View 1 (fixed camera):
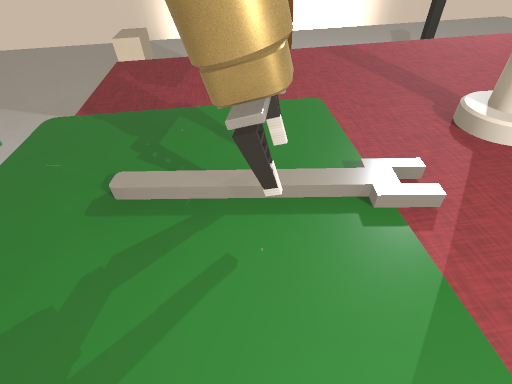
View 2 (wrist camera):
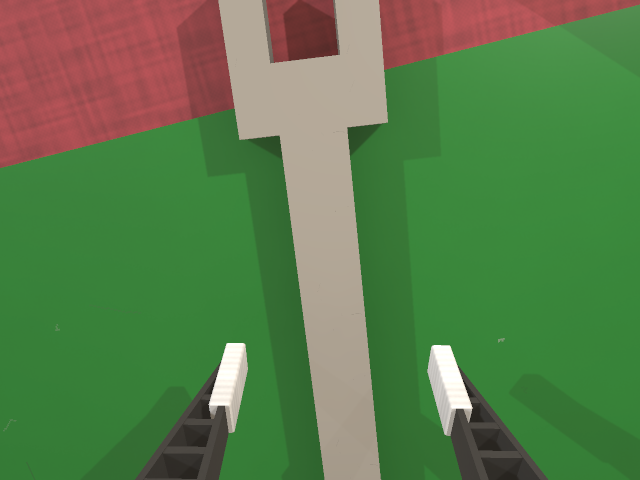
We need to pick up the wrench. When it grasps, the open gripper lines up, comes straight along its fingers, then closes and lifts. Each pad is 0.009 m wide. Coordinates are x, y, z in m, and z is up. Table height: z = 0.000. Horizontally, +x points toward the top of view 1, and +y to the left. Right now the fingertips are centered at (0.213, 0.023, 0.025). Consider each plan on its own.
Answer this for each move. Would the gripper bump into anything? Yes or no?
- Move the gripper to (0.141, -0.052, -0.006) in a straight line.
Yes
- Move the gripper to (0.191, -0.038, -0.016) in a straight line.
Yes
